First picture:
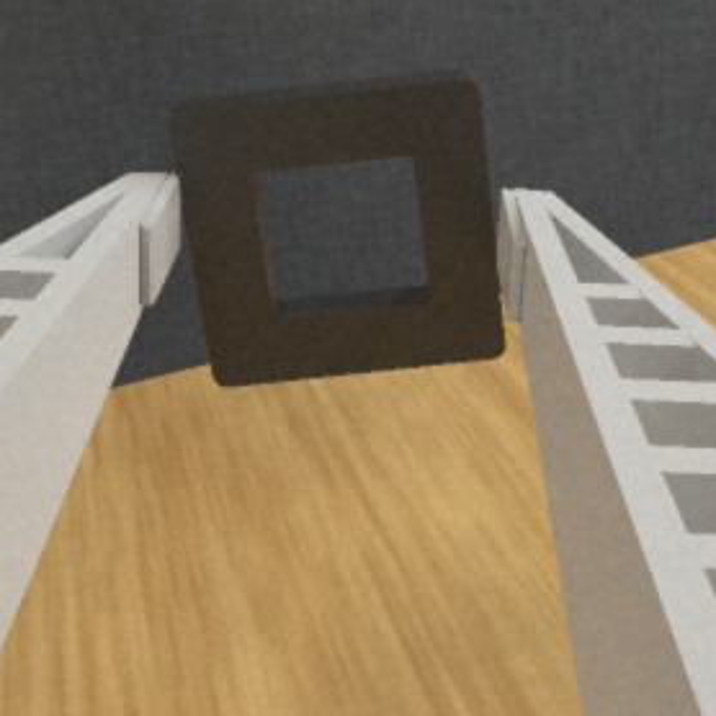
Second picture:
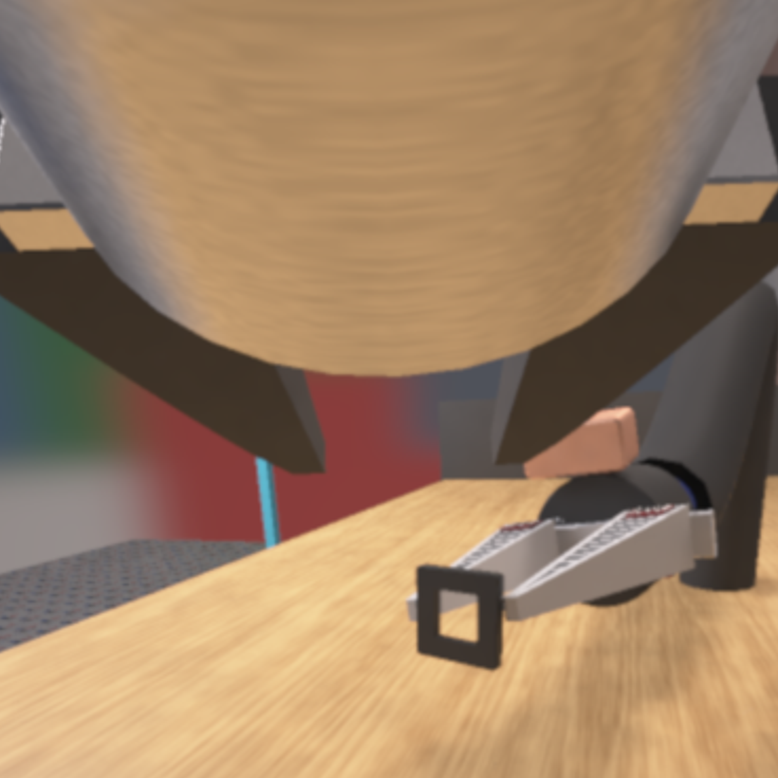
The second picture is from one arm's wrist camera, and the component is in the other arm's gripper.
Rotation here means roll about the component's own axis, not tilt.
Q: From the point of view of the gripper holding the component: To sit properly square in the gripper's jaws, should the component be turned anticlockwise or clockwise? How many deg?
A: Clockwise, 9 deg

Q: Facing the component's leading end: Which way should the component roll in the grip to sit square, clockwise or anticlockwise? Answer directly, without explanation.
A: Anticlockwise

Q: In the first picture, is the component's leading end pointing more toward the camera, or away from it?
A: Away
